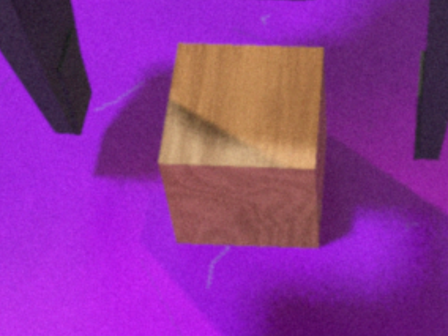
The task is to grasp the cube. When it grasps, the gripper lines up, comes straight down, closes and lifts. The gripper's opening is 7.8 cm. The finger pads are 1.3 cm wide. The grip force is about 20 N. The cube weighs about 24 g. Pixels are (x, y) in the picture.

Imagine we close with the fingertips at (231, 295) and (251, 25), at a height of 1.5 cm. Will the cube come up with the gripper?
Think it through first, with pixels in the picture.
Way in: clear.
The fingers overlap it by 1.9 cm from their tips.
Width at the pads: 3.4 cm
Once gripped, the pads press on it head-on.
Weight: about 24 g
Center of mass: (249, 146), 0.2 cm horizontally from the middle of where it's gripped
The pads can hold that.
Answer: Yes.
